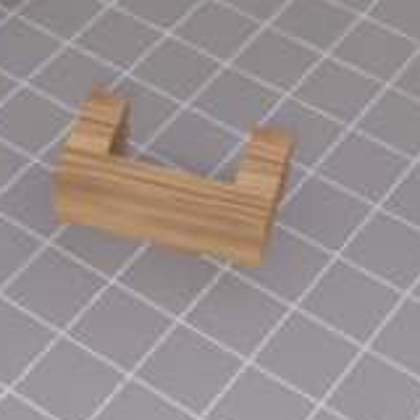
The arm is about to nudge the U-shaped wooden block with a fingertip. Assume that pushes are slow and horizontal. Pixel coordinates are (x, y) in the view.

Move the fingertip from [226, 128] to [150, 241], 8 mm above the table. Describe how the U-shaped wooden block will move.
It slides, and turns clockwise by about 25° (seen from above).
